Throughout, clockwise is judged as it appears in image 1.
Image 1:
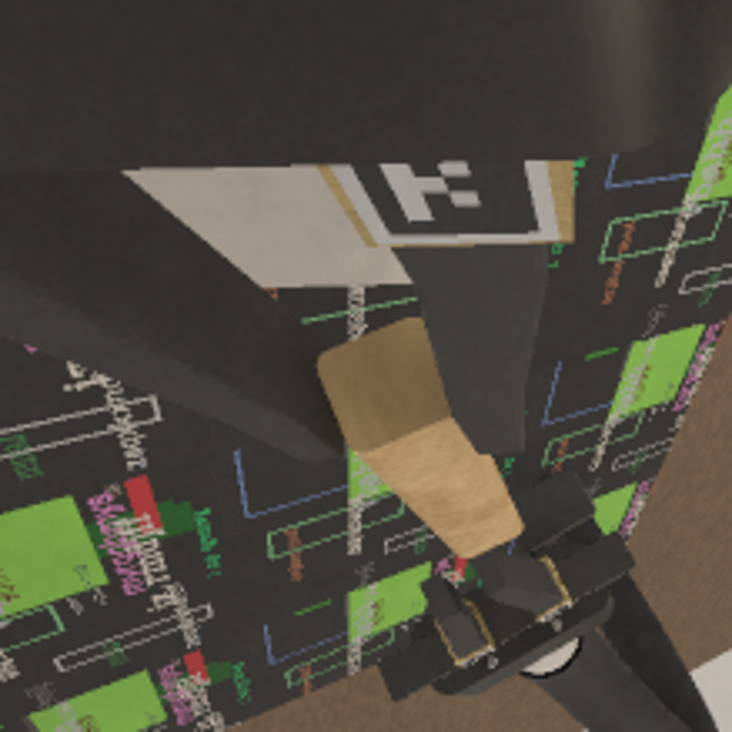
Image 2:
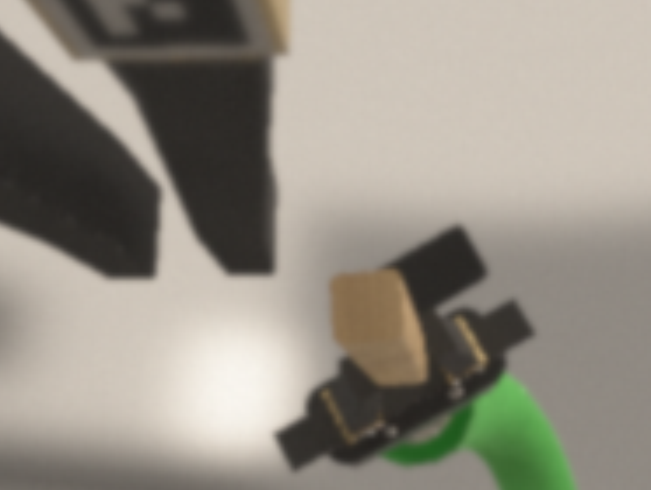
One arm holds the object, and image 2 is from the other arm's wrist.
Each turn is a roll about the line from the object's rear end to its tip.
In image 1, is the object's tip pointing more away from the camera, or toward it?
away

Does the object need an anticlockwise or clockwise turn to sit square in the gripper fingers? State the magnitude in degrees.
clockwise, 25 degrees

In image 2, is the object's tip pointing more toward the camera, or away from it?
toward
